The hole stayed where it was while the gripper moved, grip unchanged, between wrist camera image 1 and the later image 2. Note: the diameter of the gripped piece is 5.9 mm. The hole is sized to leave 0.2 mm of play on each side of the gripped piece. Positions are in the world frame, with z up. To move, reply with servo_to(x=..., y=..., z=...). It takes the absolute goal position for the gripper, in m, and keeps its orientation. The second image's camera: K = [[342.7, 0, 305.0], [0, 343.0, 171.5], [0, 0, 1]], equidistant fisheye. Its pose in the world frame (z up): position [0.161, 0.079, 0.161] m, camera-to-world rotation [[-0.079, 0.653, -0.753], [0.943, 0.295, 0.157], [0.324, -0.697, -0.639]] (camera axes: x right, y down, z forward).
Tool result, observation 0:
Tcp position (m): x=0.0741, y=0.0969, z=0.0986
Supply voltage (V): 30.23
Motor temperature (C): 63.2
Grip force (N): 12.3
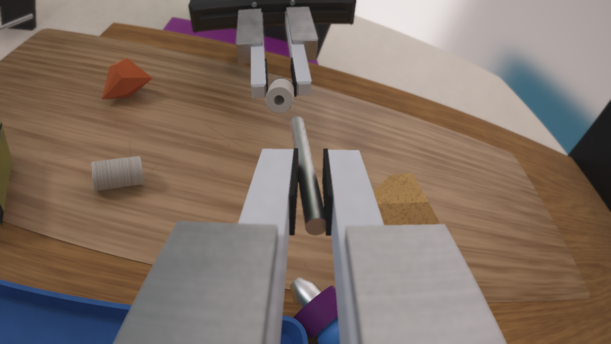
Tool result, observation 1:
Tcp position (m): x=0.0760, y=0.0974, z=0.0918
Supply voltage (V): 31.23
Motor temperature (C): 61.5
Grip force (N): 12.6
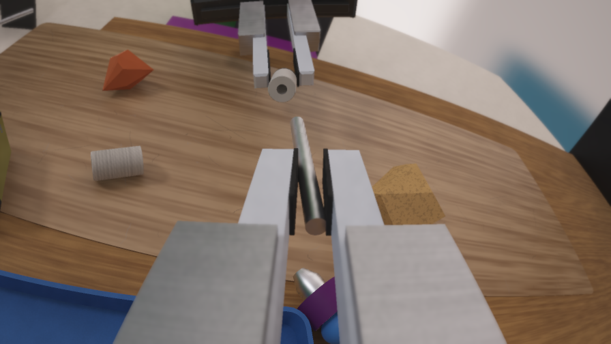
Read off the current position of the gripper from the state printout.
x=0.0760, y=0.0974, z=0.0918
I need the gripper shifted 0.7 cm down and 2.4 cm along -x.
servo_to(x=0.0520, y=0.0974, z=0.0848)
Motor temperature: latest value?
61.5 C
